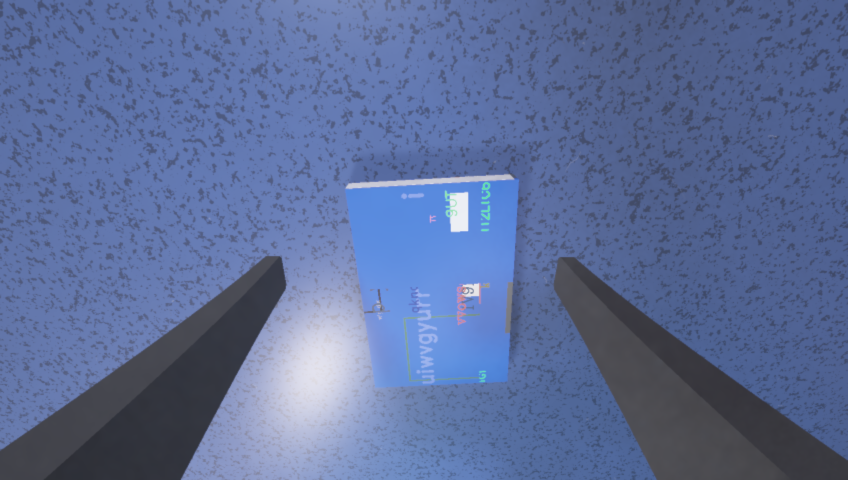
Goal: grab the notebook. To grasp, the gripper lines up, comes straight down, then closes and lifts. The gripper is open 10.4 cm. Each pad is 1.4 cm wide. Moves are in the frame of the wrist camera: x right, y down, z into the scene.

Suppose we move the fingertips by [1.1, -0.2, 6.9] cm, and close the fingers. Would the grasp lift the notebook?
Yes
